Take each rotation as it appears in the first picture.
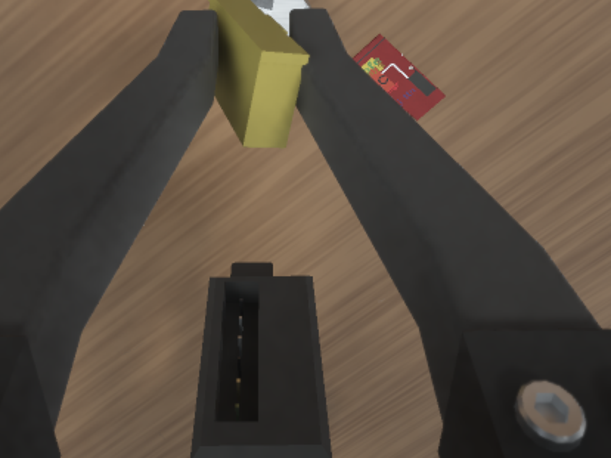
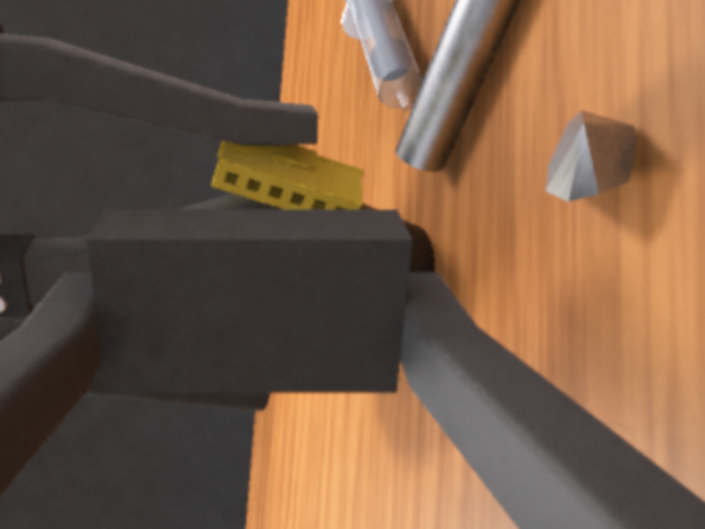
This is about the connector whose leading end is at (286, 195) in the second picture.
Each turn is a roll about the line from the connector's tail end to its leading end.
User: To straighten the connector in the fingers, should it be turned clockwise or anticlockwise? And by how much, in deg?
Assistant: clockwise, 18°
